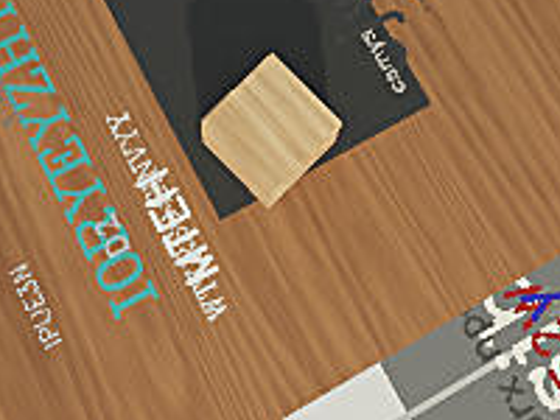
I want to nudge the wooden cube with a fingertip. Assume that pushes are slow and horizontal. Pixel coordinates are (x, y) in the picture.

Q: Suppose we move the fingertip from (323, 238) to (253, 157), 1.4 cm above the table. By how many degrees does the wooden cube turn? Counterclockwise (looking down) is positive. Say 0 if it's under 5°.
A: -47
